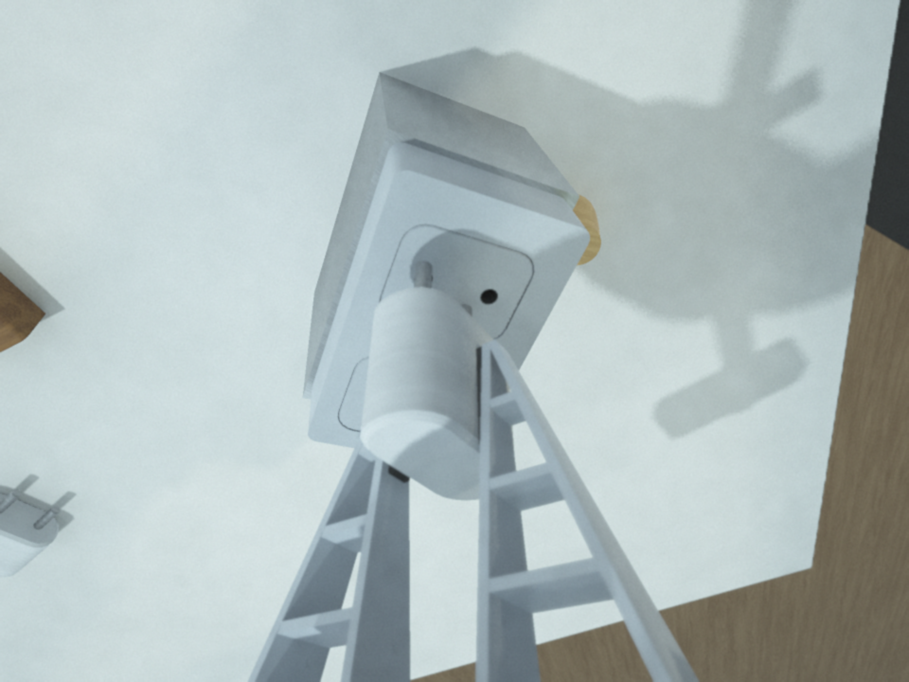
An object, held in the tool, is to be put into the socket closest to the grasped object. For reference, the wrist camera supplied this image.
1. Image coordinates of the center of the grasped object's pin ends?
[444, 287]

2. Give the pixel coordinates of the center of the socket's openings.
[456, 287]

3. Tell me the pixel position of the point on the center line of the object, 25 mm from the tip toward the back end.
[443, 364]

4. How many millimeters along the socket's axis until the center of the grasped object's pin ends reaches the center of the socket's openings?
2 mm

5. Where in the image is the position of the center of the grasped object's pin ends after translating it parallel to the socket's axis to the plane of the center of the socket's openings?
[443, 283]

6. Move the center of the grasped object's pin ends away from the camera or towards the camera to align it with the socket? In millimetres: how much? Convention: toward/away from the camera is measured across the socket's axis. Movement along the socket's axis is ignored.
Away, 2 mm

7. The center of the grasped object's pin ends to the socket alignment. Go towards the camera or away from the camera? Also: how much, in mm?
Away, 2 mm

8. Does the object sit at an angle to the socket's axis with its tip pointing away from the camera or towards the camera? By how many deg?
Towards, 13.6°

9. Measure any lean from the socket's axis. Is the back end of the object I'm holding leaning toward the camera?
No.

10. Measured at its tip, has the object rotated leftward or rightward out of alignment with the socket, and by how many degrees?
Rightward, 10.4°

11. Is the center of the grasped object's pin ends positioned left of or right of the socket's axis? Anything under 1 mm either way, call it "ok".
Left

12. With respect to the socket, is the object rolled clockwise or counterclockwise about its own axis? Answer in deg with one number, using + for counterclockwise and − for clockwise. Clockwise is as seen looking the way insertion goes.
-34.2

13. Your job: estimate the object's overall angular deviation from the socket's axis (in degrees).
17.1°
